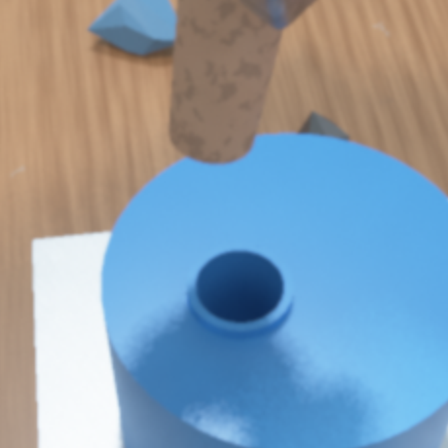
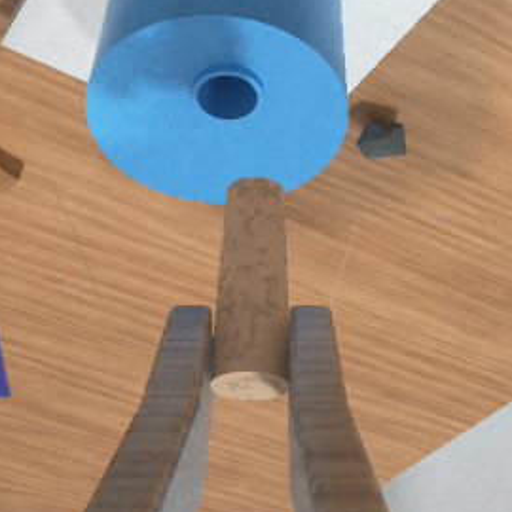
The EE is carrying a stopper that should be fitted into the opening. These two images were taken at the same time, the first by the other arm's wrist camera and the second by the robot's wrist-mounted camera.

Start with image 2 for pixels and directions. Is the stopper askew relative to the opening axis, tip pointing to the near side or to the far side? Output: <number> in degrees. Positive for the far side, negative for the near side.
-9.3
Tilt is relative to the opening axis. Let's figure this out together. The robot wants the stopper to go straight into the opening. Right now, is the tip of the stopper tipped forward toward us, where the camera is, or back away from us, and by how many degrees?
Forward toward us, 9.3 degrees.
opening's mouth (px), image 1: (239, 285)
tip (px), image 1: (211, 135)
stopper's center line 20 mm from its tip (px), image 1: (231, 14)
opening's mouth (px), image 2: (227, 98)
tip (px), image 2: (255, 192)
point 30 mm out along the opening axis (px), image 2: (220, 195)
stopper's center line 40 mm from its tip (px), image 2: (250, 377)
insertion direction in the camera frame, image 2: [0.01, -0.65, 0.76]
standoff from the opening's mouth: 0.0291 m
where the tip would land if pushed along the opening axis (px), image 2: (259, 98)
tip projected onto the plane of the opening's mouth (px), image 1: (211, 256)
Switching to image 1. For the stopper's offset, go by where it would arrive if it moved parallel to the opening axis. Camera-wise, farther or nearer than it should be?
Farther
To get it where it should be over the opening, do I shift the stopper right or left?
right
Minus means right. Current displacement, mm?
4.8 mm
